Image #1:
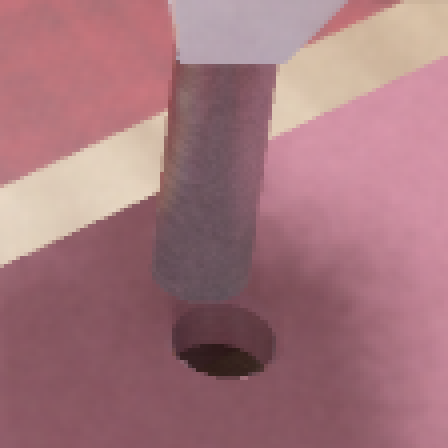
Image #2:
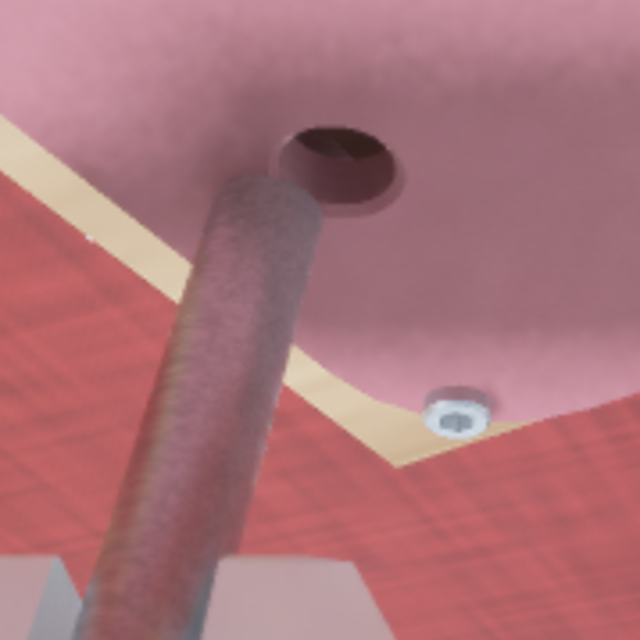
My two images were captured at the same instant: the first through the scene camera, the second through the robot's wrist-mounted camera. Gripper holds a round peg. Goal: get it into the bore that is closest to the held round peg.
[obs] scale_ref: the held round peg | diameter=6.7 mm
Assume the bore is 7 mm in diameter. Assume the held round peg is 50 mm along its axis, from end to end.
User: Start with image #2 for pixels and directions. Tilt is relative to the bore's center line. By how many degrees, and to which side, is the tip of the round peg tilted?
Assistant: 6° to the right
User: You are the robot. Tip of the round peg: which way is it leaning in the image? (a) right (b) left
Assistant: a
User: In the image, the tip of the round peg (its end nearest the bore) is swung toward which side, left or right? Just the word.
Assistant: right
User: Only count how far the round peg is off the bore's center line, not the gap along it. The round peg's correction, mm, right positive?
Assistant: 4 mm
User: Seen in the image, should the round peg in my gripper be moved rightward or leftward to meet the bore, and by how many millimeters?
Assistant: Rightward, 4 mm
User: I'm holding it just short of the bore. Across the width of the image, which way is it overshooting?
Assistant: To the left.
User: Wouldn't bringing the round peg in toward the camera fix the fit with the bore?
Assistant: Yes
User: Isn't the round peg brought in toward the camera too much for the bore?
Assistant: No
